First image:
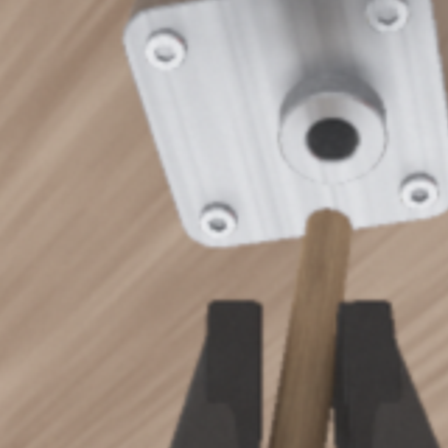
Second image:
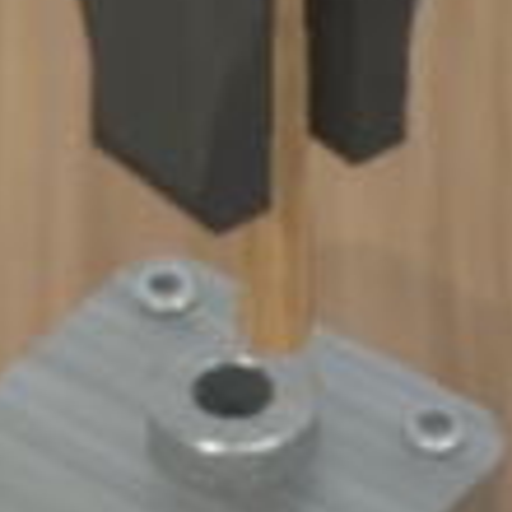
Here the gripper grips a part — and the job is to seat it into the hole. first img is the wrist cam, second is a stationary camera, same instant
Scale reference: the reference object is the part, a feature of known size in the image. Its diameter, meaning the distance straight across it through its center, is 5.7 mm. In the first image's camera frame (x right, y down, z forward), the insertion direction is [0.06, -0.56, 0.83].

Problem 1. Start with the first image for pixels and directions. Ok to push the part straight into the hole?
No. Swing the part's rear end 5° right and 3° to the near side, pivoting on its leading end. Shift the part 5.3 mm to the near side. Then guide it straight in.
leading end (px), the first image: (328, 225)
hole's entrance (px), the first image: (332, 140)
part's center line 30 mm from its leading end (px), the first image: (300, 423)
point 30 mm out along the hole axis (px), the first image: (332, 304)
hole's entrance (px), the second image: (233, 388)
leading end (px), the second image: (274, 329)
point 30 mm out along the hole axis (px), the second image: (232, 100)
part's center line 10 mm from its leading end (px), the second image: (271, 242)
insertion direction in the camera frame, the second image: [-0.01, 0.77, 0.64]
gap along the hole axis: 10.3 mm
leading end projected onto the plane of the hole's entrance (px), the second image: (274, 425)
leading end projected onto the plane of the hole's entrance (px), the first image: (329, 175)

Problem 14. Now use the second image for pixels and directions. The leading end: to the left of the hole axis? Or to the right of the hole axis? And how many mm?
right, 3.3 mm
